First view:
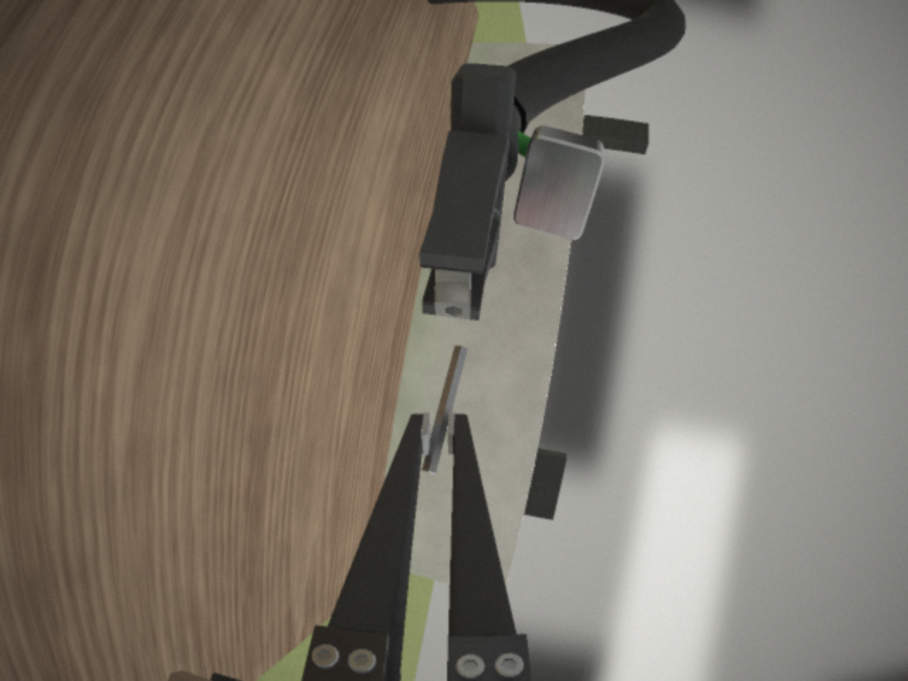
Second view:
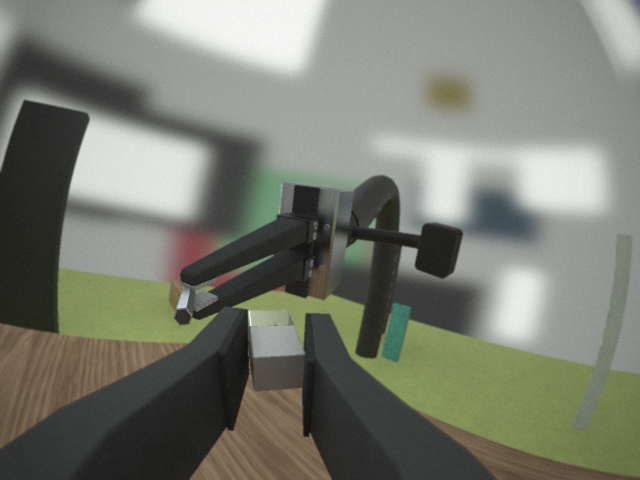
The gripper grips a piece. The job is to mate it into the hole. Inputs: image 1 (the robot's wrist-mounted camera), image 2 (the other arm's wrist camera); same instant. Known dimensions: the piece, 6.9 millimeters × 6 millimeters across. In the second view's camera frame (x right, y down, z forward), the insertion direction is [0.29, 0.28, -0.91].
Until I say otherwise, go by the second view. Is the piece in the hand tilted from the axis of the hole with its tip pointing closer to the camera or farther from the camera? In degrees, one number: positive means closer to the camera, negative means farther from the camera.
+14
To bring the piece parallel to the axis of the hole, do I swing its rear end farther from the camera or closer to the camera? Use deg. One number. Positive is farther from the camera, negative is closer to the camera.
-14
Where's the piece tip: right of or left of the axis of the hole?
Left
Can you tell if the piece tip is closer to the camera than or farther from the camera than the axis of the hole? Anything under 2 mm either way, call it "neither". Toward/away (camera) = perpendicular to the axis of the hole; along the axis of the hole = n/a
neither
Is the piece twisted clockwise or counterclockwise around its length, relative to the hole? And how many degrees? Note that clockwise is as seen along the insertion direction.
Clockwise, 6 deg
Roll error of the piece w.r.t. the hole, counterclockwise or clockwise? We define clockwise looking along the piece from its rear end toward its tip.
Clockwise
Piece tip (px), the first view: (461, 348)
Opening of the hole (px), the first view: (452, 311)
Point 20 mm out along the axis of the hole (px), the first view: (452, 360)
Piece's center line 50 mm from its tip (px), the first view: (431, 459)
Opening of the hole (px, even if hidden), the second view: (267, 326)
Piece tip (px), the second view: (182, 316)
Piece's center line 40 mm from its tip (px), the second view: (189, 291)
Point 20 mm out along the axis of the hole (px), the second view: (261, 299)
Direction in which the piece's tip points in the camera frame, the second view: [0.41, 0.05, -0.91]
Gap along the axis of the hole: 1 mm
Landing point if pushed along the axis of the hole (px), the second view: (182, 318)
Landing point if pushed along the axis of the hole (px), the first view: (461, 345)
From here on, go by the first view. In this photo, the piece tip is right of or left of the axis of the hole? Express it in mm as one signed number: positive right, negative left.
+3
